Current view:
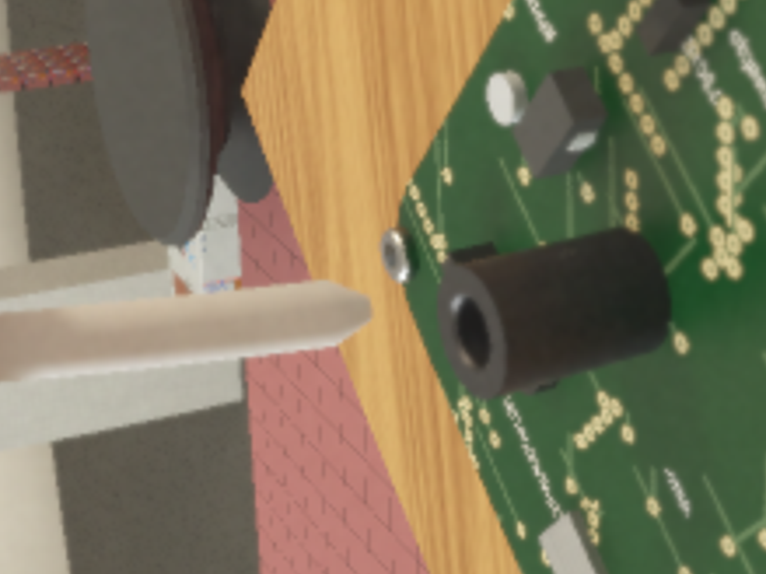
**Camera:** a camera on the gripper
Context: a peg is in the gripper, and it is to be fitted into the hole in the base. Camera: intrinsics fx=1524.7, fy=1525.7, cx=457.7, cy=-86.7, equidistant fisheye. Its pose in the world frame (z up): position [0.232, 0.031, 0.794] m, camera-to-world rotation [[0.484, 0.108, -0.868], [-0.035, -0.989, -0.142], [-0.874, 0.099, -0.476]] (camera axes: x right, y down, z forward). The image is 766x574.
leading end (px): (368, 308)
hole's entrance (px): (470, 333)
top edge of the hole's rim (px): (461, 298)
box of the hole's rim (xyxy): [452, 298, 488, 367]
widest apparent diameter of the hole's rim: 71 px
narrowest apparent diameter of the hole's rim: 31 px
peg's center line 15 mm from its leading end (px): (187, 329)
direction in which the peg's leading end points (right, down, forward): [0.94, -0.05, 0.34]
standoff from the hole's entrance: 0.70 cm

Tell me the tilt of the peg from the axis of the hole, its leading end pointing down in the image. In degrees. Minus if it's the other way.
5.6

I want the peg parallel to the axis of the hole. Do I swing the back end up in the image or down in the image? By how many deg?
5.6 deg down

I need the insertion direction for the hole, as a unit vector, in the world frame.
[0.00, 0.00, -1.00]

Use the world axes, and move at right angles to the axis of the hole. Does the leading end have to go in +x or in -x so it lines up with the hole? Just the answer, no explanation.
+x

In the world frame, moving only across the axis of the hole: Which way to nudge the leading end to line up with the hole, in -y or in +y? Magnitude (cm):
0.23 cm -y

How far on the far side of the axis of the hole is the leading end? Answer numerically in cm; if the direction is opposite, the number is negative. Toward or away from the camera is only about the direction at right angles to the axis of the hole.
0.29

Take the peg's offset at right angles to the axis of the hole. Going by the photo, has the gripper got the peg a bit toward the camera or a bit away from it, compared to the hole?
A bit away from the camera, 2.9 mm.

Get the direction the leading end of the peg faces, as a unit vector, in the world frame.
[0.16, -0.03, -0.99]

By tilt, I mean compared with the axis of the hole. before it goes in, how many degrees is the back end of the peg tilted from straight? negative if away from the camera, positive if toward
-7.2°

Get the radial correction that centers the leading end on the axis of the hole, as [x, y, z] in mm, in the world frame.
[4.4, -2.3, 0.0]
